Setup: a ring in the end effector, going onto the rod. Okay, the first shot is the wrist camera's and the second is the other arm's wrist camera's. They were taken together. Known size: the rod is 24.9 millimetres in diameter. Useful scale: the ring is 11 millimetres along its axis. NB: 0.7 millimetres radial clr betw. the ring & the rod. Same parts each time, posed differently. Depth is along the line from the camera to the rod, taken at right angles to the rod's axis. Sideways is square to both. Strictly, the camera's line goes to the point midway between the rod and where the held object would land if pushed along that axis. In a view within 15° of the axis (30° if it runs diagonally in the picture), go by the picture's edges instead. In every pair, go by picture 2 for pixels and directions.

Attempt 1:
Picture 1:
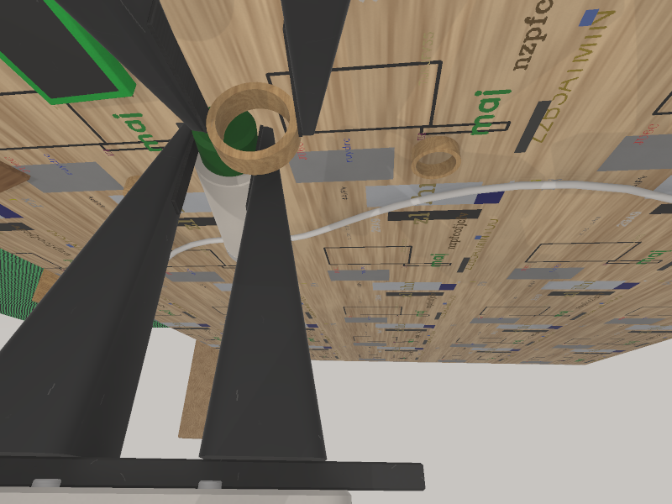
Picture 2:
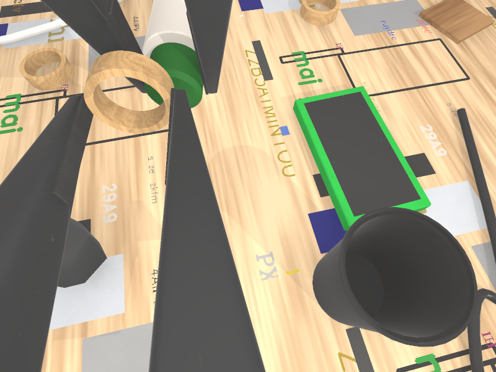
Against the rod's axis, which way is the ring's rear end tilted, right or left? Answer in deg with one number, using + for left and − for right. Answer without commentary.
-3
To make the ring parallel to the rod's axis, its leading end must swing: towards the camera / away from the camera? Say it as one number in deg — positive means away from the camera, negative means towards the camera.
-8

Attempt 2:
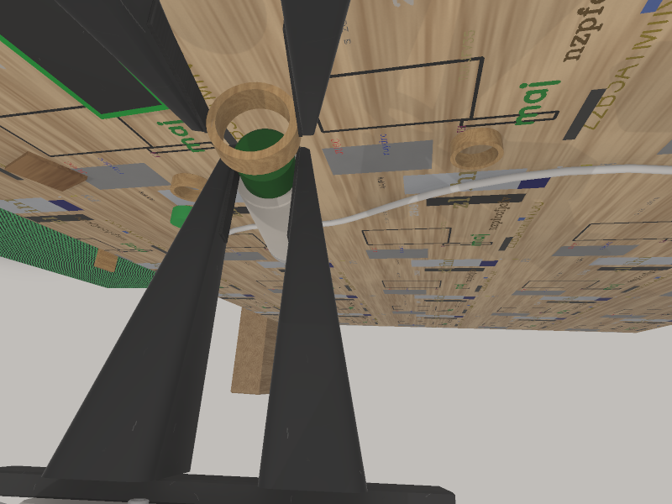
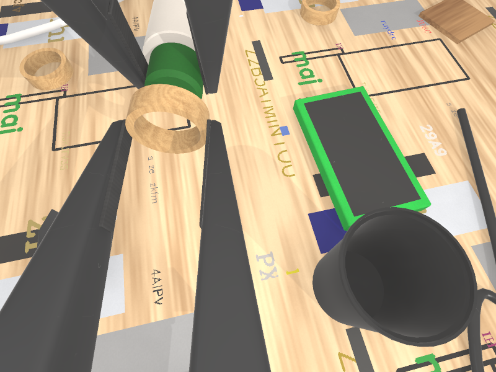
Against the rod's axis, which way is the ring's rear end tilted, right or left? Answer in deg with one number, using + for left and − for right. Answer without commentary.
0
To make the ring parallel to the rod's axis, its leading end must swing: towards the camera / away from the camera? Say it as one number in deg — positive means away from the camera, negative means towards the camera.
0

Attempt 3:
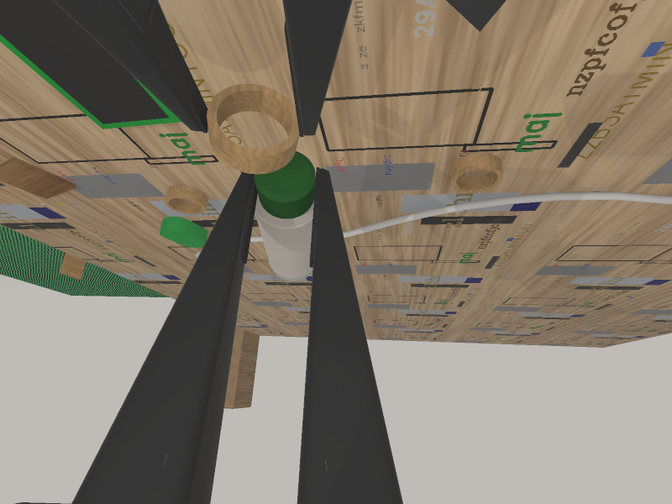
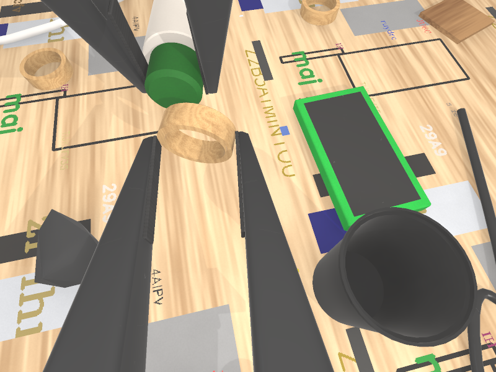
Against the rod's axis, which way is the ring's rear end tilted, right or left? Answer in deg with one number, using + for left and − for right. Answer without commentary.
8
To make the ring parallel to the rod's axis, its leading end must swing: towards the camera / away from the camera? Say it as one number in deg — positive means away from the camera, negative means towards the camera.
7

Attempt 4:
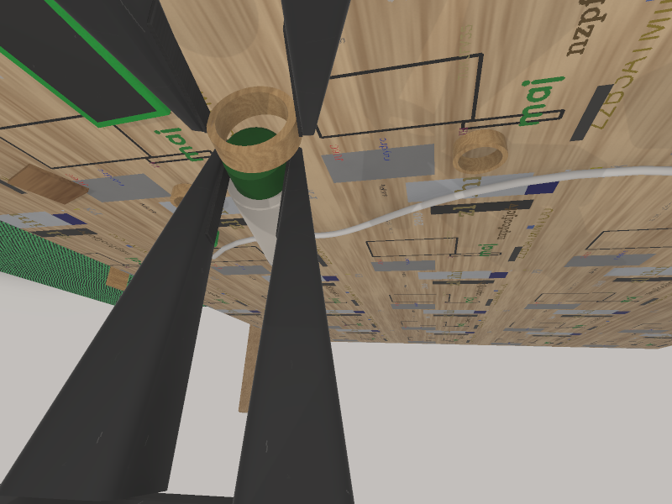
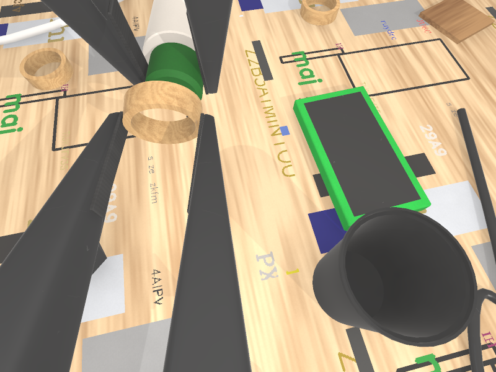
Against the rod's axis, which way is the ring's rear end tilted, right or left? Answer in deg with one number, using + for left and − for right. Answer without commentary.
-6
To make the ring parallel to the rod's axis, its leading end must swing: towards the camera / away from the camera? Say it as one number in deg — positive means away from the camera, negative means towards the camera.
5

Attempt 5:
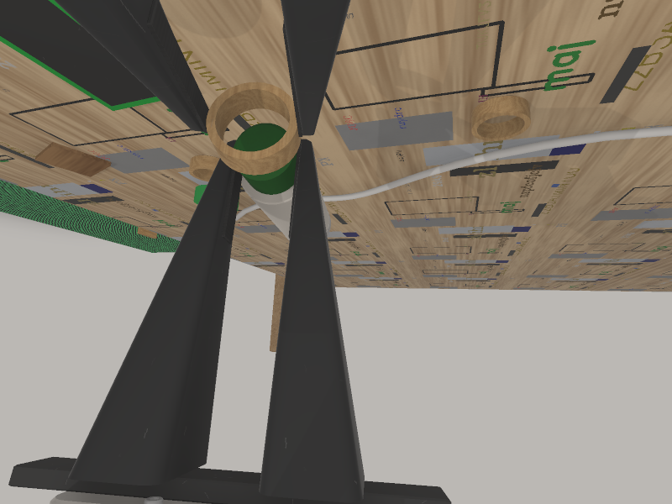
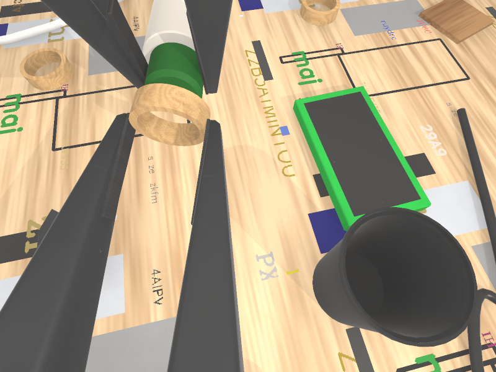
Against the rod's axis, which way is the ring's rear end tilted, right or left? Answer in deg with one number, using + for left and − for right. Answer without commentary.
3
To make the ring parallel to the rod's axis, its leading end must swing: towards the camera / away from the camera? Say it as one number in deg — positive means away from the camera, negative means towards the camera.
8

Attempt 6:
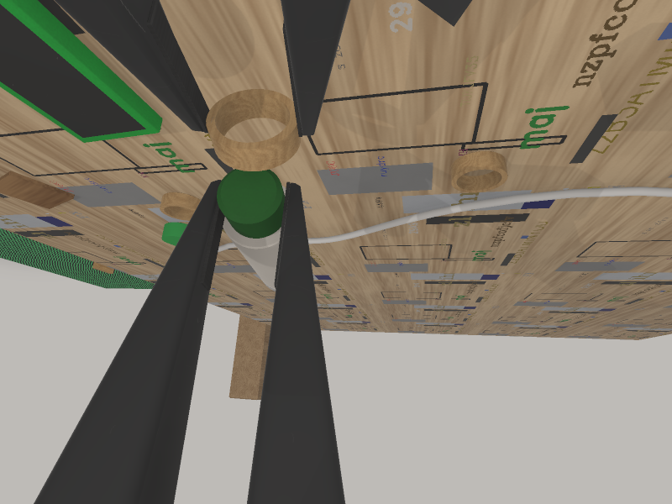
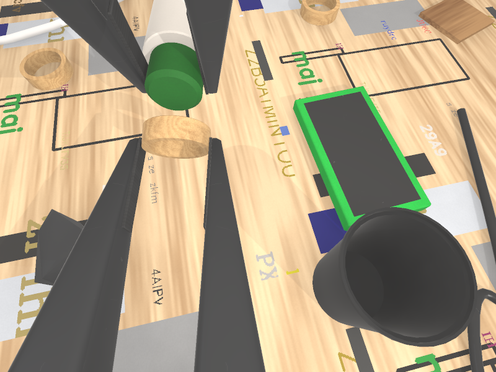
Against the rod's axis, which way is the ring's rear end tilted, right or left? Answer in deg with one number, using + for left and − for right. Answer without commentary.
-5
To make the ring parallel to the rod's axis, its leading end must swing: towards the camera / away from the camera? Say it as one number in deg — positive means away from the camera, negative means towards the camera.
14
